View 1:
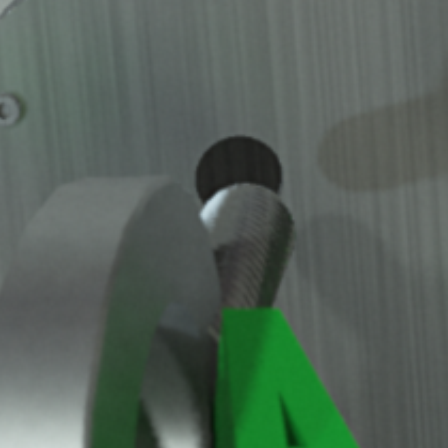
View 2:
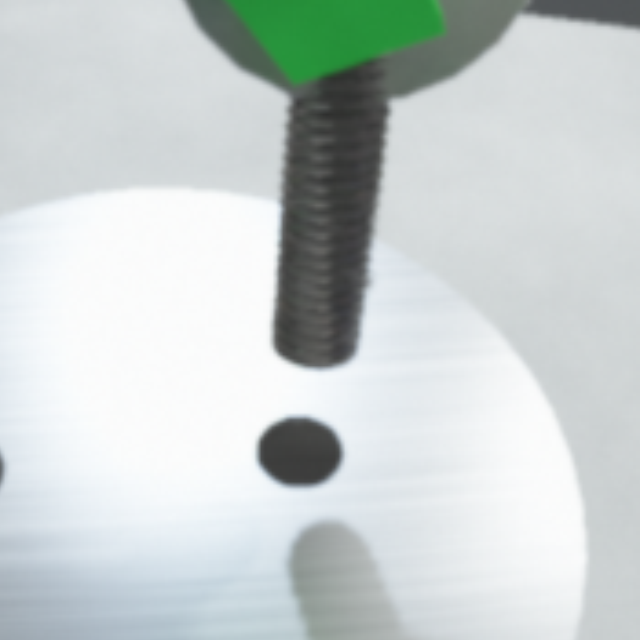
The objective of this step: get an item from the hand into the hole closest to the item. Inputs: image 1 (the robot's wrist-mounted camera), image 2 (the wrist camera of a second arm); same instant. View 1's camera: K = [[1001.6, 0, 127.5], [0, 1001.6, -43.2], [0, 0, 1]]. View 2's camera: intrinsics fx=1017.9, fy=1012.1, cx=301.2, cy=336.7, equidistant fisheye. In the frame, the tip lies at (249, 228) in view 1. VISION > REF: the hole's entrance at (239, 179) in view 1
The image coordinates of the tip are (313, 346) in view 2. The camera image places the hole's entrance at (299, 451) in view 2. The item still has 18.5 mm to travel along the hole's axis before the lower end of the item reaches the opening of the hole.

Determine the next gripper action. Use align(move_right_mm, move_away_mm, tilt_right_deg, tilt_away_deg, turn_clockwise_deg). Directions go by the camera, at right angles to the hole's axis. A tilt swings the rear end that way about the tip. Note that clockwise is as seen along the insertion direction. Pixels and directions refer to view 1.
align(0.7, 1.2, 14, 8, 0)
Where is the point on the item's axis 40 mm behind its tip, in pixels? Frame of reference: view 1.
(149, 418)
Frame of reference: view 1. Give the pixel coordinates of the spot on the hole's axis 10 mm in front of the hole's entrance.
(249, 208)
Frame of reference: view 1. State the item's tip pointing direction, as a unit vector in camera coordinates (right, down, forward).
[0.28, -0.05, 0.96]
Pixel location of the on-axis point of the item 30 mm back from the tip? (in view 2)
(342, 77)
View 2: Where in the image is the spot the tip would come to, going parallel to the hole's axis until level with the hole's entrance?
(306, 443)
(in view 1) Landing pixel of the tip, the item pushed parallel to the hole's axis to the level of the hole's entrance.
(231, 172)
